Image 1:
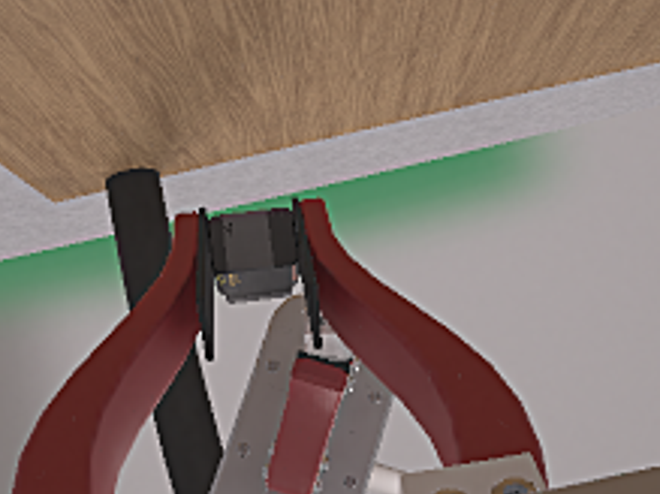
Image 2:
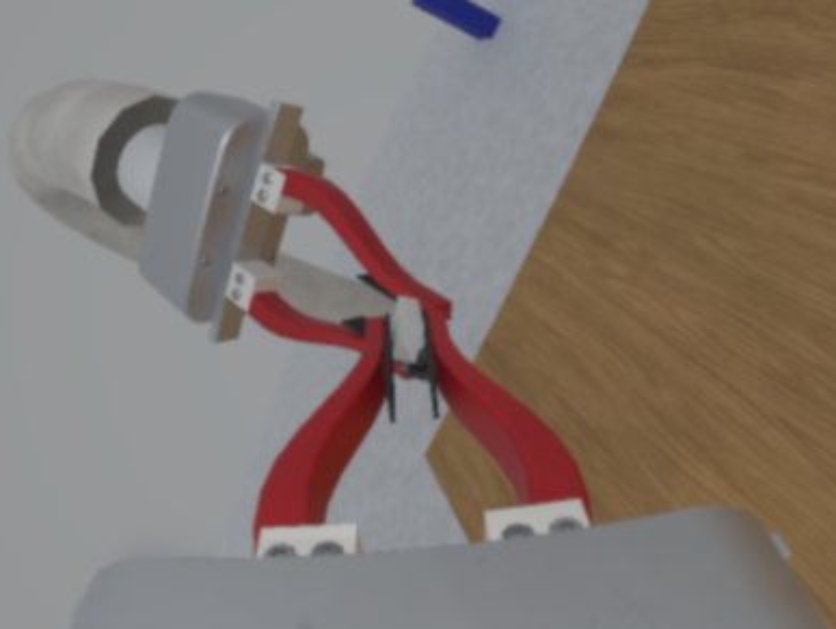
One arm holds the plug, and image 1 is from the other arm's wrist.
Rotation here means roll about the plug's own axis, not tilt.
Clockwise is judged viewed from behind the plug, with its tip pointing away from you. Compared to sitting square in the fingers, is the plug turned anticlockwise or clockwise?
clockwise
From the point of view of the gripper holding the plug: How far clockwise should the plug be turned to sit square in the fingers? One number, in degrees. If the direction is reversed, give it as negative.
-19
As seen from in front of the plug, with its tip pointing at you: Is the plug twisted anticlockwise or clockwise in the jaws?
anticlockwise
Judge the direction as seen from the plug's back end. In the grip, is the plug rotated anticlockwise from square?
no
